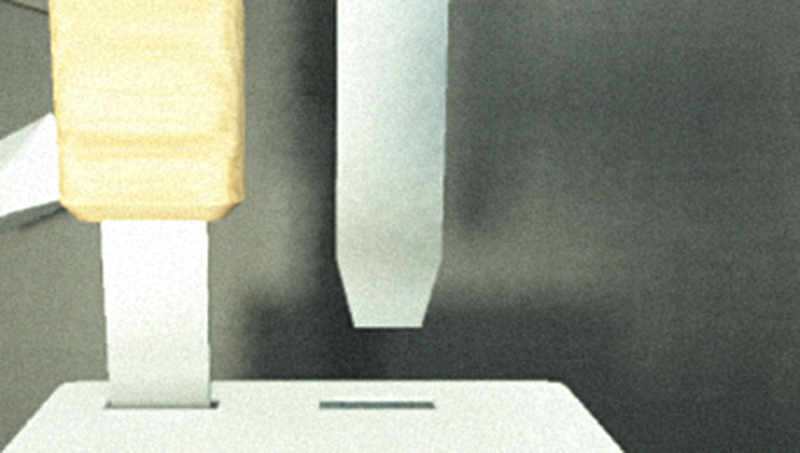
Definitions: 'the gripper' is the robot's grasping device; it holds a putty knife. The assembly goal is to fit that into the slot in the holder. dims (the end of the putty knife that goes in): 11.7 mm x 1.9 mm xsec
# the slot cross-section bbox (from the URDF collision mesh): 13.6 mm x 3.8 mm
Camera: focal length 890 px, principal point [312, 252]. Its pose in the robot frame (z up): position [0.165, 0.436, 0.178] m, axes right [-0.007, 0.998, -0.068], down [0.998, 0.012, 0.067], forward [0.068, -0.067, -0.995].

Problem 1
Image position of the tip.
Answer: [387, 326]

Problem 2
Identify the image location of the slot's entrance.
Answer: [376, 403]

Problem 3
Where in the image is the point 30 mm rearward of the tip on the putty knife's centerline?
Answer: [391, 57]

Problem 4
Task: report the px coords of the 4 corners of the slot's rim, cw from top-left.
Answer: [319, 397], [431, 397], [436, 408], [320, 408]

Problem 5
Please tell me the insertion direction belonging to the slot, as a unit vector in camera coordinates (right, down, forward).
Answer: [0.00, 0.98, 0.18]

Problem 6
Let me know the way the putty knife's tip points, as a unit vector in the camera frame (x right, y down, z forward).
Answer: [0.00, 0.98, 0.18]

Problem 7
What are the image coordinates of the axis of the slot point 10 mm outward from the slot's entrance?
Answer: [378, 321]

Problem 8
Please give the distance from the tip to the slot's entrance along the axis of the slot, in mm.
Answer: 10 mm

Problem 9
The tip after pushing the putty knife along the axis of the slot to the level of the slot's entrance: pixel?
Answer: [386, 409]

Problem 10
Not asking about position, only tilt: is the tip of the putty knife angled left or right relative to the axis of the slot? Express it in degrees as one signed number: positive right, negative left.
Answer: 0

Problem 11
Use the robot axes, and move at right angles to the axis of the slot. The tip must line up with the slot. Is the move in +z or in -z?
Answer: -z

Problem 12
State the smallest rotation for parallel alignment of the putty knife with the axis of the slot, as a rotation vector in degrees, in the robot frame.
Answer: [0, 0, 0]

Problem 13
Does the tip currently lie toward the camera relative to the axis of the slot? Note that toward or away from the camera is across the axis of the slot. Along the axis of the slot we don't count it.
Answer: yes

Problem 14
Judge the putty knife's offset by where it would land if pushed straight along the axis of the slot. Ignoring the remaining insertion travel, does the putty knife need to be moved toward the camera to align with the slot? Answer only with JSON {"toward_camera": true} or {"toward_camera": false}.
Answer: {"toward_camera": false}

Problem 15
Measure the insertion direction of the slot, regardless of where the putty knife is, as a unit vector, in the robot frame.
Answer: [0.99, 0.00, -0.11]

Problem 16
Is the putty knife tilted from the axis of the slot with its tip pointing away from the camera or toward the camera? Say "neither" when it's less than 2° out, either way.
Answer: neither

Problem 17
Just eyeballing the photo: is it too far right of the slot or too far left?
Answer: It's too far right.

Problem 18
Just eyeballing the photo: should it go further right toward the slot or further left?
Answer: It should go further left.

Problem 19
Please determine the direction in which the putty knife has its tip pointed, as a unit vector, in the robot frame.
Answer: [0.99, 0.00, -0.11]
